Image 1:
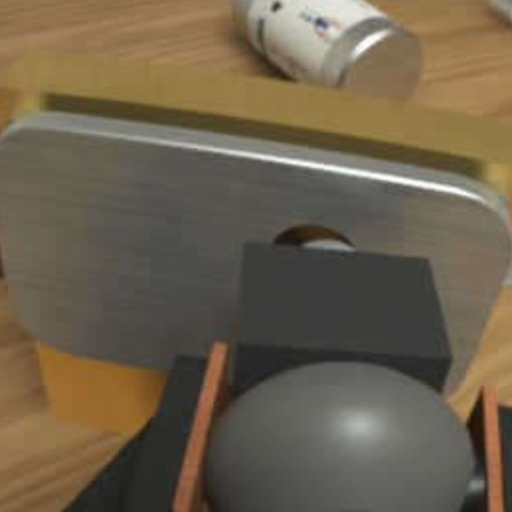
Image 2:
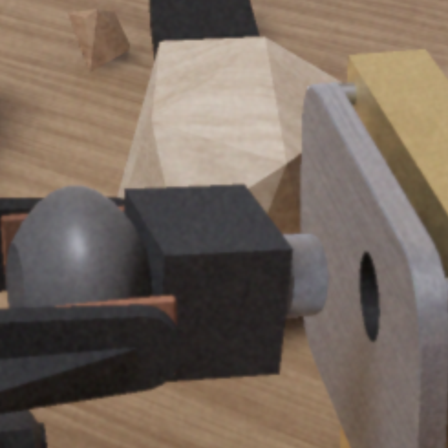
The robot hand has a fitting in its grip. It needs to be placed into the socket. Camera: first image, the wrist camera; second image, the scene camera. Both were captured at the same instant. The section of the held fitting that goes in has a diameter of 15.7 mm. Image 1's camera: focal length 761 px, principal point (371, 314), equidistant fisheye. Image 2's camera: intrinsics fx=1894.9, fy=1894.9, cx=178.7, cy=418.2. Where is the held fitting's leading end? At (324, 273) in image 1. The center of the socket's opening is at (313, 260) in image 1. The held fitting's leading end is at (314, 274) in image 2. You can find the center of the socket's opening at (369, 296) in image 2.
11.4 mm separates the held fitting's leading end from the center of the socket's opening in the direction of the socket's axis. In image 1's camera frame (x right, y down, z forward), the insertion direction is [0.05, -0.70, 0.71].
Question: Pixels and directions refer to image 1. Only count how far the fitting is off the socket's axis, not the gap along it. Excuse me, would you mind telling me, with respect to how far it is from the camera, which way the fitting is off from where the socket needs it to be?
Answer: Too near the camera

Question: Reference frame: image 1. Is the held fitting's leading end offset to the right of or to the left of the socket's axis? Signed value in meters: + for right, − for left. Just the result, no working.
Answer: 0.002

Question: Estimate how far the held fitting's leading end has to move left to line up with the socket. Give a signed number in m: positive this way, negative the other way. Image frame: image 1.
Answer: 0.002

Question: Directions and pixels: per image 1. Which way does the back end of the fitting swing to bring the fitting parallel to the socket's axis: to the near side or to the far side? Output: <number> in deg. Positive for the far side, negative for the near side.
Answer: 6

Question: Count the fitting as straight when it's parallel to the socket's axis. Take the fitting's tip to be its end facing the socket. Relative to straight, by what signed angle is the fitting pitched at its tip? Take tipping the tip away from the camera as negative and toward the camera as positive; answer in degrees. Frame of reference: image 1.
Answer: -6°

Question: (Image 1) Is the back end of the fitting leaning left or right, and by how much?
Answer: Right, 7°

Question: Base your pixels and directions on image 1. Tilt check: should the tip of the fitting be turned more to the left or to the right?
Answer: right
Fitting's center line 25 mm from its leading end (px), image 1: (330, 370)
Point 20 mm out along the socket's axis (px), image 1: (301, 332)
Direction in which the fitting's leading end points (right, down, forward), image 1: [-0.09, -0.64, 0.76]
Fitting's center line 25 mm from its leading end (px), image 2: (188, 281)
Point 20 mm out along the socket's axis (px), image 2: (268, 305)
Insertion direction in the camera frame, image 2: [0.99, -0.09, 0.10]
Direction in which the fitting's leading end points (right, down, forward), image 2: [0.96, -0.07, 0.26]
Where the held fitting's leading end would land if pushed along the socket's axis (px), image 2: (373, 269)
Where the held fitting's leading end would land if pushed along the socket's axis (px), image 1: (330, 234)

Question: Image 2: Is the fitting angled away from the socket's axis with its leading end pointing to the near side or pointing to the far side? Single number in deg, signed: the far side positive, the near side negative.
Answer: 9

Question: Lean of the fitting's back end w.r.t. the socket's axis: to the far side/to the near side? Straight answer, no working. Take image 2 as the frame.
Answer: Near side
